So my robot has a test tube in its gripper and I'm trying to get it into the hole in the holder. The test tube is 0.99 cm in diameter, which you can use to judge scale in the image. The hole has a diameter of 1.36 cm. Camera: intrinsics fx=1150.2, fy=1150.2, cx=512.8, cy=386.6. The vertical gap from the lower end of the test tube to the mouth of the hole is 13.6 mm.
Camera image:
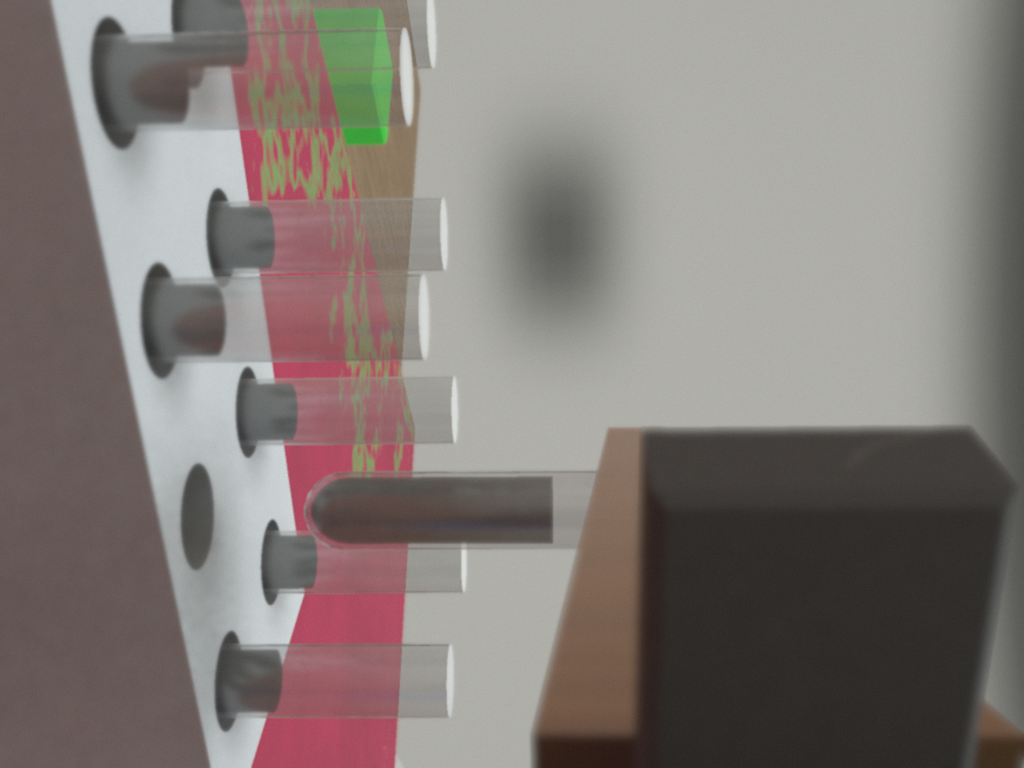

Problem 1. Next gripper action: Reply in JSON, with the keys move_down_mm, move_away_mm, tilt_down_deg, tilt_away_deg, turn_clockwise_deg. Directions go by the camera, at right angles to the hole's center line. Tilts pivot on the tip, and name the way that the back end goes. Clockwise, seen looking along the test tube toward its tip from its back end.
{"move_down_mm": 0.6, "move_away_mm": -0.8, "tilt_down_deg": 0, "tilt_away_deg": 0, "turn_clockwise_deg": 0}

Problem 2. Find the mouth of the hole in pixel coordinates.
x=198, y=516

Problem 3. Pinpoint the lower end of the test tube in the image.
x=306, y=510

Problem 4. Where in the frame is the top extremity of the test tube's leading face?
x=306, y=503

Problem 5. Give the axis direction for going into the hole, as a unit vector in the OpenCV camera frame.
[-1.00, 0.01, 0.04]

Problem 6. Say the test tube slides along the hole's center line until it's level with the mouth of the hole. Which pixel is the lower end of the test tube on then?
x=200, y=511

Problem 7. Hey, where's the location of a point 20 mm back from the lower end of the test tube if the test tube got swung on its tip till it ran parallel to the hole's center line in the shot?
x=462, y=509

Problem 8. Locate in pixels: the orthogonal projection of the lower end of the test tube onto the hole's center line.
x=304, y=515

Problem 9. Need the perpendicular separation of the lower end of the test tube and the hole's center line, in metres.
0.0010 m
